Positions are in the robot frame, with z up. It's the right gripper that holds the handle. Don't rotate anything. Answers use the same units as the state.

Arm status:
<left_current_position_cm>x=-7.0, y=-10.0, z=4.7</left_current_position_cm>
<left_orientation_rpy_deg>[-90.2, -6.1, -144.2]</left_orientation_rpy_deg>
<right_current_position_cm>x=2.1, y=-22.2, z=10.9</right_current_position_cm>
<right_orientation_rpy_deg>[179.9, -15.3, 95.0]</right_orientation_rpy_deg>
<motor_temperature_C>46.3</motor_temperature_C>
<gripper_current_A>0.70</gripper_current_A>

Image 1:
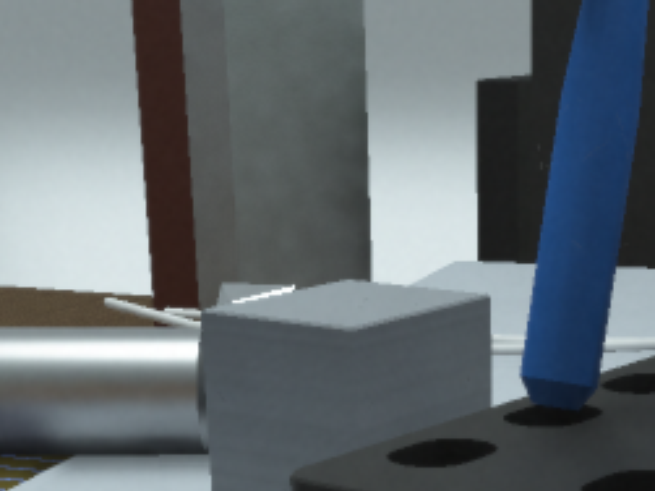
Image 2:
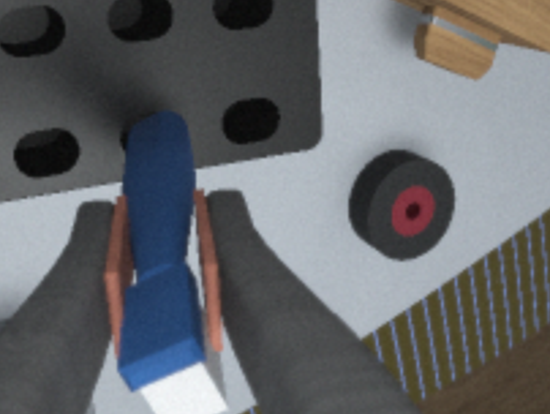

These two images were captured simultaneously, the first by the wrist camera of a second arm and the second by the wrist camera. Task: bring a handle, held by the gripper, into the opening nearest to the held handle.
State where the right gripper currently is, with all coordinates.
x=2.1, y=-22.2, z=10.9
